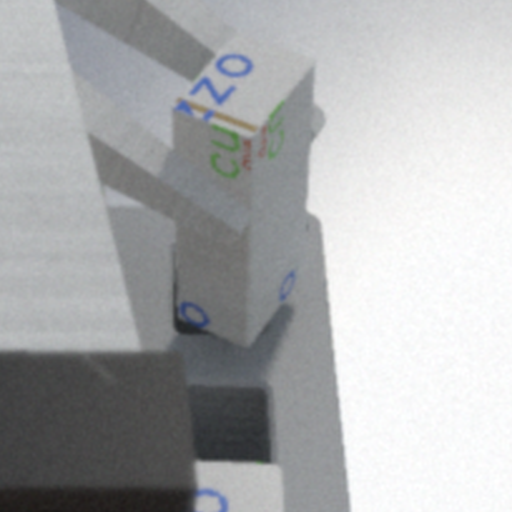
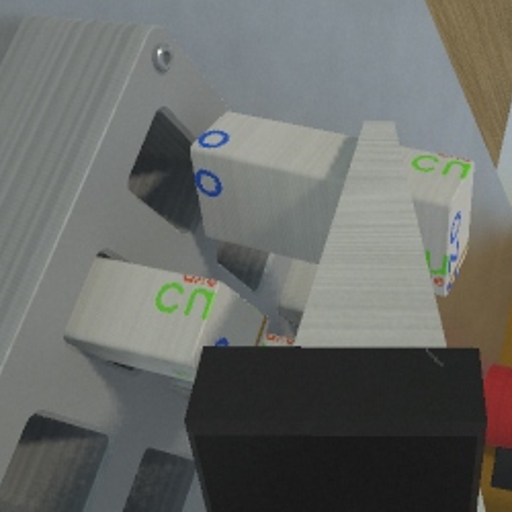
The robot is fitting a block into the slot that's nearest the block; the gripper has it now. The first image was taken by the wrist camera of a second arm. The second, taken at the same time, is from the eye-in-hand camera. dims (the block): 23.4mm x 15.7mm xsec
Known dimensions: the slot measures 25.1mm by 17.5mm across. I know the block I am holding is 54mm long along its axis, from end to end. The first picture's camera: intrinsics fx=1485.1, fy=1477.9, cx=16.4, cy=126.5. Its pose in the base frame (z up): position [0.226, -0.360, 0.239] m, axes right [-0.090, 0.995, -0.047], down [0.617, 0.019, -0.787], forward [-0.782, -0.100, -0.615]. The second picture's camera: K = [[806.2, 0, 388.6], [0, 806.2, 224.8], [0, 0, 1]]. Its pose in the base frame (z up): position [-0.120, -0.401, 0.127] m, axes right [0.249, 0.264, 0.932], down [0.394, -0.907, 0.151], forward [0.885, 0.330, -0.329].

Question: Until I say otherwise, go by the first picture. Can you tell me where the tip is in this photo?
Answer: (241, 293)
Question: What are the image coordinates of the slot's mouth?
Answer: (217, 286)
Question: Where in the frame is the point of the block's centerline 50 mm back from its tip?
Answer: (243, 100)
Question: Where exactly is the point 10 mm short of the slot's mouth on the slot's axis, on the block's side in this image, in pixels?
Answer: (219, 249)
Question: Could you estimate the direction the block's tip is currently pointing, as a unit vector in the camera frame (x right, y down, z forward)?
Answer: [0.09, 0.74, 0.67]
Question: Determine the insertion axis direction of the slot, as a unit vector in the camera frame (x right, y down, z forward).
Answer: [0.05, 0.79, 0.62]
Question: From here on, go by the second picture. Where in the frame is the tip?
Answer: (216, 174)
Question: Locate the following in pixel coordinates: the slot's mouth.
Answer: (176, 175)
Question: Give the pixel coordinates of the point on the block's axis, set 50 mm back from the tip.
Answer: (441, 225)
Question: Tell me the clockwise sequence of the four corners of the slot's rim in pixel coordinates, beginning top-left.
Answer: (161, 107), (217, 166), (190, 237), (128, 187)
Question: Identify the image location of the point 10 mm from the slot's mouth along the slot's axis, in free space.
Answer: (218, 182)
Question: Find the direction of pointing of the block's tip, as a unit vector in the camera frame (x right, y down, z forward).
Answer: [-0.94, -0.22, 0.28]
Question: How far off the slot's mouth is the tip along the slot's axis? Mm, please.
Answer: 4.6 mm
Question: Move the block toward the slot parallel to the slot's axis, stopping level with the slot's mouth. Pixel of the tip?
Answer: (198, 171)
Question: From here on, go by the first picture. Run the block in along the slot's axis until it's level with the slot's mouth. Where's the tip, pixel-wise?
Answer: (240, 309)
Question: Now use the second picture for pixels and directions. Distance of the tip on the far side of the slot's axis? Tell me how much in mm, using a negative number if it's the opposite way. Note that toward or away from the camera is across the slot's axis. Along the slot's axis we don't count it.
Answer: 7.5
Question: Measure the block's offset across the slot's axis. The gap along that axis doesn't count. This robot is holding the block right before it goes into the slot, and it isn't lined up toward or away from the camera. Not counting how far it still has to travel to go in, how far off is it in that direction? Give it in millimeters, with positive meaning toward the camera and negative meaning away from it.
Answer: -7.5 mm
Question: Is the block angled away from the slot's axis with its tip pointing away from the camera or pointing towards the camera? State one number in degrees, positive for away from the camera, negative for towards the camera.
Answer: -3
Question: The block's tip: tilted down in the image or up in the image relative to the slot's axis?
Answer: Up
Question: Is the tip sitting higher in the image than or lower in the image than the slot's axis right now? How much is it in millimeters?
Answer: Higher, 1.6 mm
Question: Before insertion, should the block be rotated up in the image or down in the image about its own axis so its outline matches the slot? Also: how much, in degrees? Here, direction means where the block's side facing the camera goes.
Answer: Down, 31°
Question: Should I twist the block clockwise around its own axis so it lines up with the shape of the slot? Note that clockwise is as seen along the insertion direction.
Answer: No
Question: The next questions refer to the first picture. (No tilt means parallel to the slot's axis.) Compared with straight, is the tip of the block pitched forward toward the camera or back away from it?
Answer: The tip is pitched back away from the camera.
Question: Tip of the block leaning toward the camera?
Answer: No
